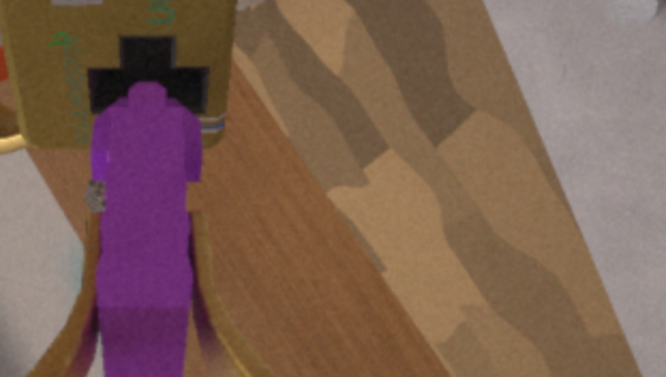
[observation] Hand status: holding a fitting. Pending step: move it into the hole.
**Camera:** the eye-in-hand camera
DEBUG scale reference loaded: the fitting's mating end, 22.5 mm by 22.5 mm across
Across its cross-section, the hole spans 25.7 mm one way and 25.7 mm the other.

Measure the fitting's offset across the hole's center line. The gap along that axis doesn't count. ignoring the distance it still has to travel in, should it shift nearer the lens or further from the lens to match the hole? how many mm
nearer the lens, 2 mm
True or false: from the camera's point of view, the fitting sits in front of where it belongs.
False
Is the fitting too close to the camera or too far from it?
Too far
